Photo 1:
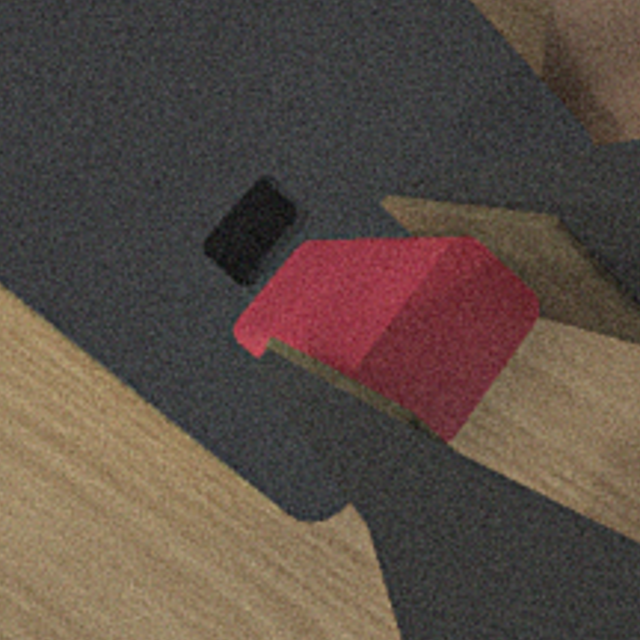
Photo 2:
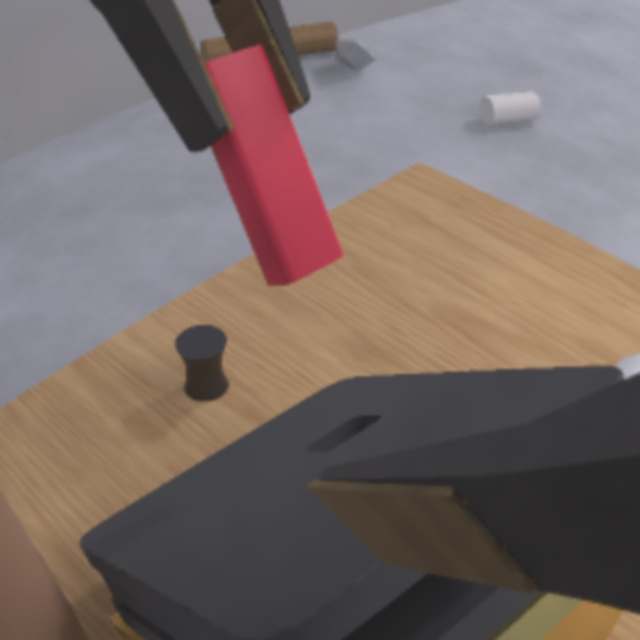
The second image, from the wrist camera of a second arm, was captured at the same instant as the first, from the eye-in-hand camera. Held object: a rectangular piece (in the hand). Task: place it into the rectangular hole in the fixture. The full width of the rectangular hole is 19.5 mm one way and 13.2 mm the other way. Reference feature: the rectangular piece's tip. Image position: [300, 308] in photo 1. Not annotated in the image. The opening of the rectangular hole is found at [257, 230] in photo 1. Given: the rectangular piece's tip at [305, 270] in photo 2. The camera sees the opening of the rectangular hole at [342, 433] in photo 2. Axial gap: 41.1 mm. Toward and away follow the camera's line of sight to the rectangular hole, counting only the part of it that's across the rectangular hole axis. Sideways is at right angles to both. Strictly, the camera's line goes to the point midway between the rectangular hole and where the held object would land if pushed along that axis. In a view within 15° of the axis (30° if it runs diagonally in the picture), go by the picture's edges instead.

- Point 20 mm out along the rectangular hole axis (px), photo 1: [291, 239]
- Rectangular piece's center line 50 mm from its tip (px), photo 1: [425, 333]
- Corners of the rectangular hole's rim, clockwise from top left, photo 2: [300, 450], [356, 415], [385, 415], [327, 453]
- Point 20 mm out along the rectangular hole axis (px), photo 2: [311, 362]
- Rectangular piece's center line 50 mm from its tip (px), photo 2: [232, 86]
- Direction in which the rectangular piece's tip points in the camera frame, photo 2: [0.35, 0.85, 0.38]
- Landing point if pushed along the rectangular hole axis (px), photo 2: [368, 414]
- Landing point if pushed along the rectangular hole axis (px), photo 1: [227, 278]
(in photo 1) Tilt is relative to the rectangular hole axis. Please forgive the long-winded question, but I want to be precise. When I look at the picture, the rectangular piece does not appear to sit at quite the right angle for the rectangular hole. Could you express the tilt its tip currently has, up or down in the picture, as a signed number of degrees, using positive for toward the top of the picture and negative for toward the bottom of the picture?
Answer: -3°
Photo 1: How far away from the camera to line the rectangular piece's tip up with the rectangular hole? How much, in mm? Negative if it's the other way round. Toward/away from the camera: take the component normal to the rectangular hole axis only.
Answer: 2.4
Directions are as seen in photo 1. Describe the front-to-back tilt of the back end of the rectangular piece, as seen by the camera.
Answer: Leaning toward the camera
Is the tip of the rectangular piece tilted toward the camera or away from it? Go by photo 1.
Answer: away
